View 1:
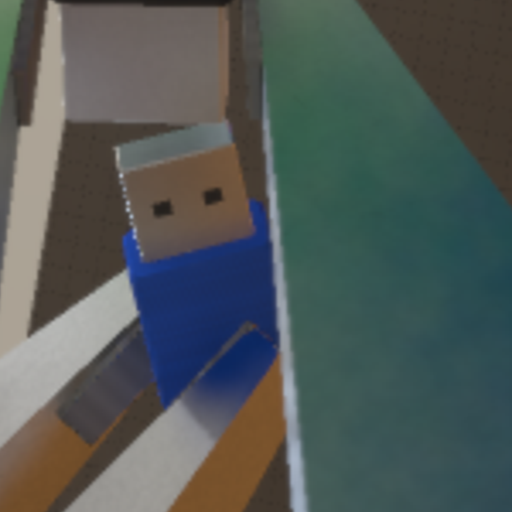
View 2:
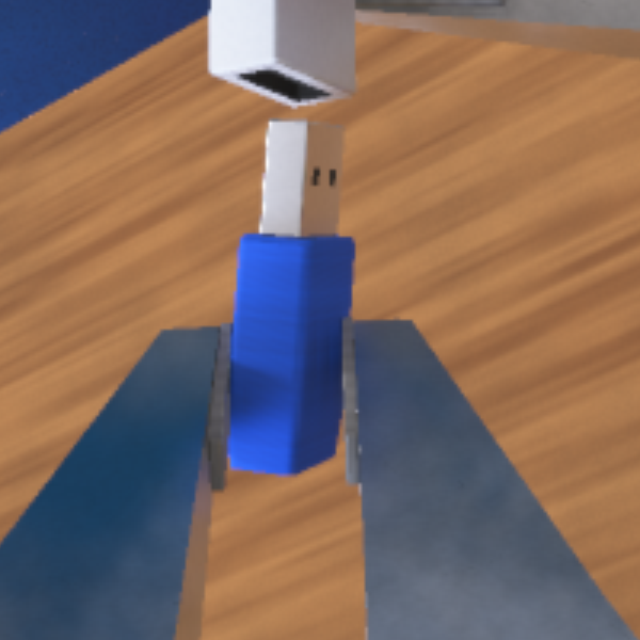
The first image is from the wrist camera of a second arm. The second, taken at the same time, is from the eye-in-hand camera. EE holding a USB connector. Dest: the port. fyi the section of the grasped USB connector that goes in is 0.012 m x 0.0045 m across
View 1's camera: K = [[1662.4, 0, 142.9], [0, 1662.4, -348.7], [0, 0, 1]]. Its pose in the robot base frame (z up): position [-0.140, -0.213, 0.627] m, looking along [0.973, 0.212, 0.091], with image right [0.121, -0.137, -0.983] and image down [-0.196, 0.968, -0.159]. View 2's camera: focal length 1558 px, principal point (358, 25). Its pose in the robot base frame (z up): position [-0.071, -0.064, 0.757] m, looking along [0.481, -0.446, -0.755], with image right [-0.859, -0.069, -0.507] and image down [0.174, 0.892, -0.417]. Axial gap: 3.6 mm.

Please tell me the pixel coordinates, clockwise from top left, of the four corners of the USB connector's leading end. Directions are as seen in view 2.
(267, 118), (308, 120), (345, 126), (307, 123)
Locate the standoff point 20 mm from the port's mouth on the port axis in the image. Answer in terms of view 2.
(284, 274)
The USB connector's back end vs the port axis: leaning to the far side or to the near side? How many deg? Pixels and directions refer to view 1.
10° to the far side
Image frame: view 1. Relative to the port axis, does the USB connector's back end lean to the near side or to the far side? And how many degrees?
10° to the far side
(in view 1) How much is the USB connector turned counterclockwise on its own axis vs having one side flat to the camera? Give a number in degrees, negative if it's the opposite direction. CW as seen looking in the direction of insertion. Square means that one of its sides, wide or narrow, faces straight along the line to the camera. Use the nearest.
0
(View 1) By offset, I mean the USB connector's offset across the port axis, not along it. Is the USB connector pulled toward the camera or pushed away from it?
pulled
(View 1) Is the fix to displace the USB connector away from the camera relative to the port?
Yes
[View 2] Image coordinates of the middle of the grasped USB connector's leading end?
(308, 122)
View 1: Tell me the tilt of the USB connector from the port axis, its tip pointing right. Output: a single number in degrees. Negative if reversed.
-10
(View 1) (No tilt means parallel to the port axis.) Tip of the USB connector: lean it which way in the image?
Right
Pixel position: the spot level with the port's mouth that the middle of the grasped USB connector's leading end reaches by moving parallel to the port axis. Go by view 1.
(172, 111)
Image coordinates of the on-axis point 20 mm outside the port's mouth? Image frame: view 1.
(153, 282)
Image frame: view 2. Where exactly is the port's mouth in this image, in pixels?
(284, 85)
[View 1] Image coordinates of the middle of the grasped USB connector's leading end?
(173, 143)
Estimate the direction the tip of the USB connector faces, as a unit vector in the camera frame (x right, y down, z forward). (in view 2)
[0.07, -0.99, 0.09]
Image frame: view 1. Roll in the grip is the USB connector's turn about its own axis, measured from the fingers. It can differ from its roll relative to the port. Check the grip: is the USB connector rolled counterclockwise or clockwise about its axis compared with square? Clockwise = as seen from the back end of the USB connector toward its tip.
Counterclockwise
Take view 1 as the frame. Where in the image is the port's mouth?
(148, 105)
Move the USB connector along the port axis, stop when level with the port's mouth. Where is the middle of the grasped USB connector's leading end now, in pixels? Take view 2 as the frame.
(307, 89)
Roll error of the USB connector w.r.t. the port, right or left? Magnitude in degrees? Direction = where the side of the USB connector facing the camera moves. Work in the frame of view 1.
13° right
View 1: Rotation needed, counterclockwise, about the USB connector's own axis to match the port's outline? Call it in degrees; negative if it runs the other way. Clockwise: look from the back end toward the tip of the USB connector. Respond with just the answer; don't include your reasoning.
13
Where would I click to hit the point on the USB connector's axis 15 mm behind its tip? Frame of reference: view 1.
(201, 259)
